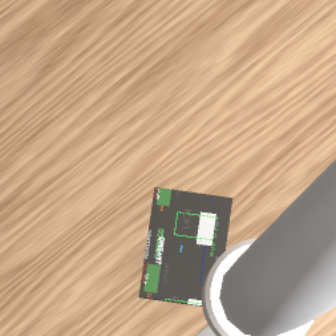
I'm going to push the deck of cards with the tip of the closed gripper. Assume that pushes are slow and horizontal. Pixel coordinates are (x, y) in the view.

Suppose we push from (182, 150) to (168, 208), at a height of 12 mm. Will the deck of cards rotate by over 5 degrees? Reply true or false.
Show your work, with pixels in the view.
In the view, it goes mostly down.
The center of mass is at (185, 248).
The push's line passes left of the center of mass.
Pushing down, left of the center of mass, turns it counterclockwise.
Answer: true
